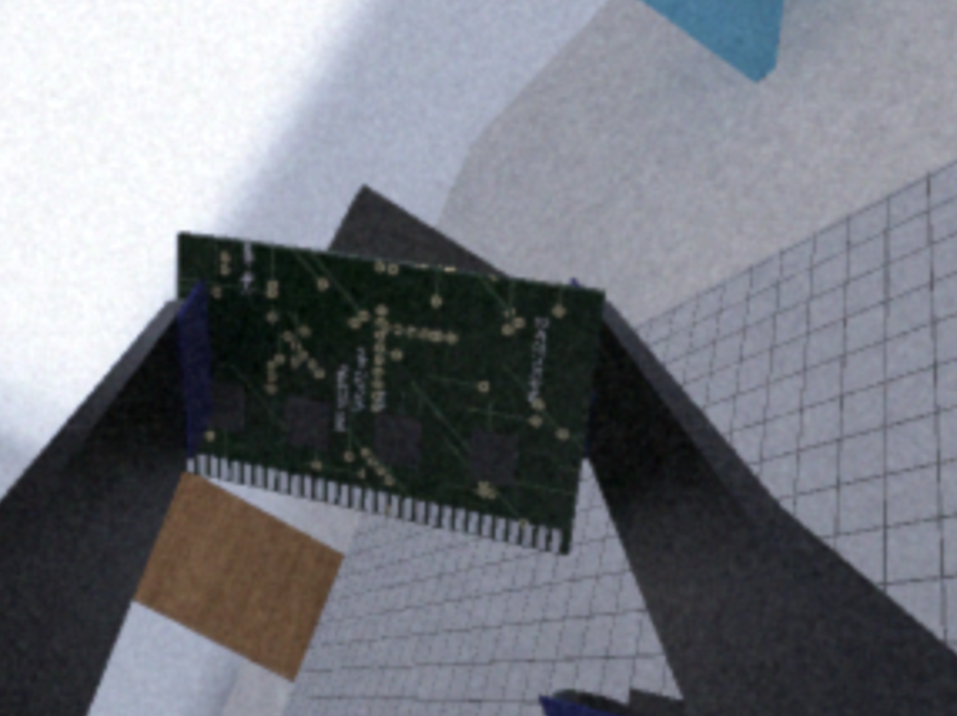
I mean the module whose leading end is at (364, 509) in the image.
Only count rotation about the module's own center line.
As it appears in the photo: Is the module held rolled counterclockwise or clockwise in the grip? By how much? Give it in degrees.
clockwise, 16 deg

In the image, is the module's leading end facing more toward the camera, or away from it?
away

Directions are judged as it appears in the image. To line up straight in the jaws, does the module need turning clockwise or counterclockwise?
counterclockwise
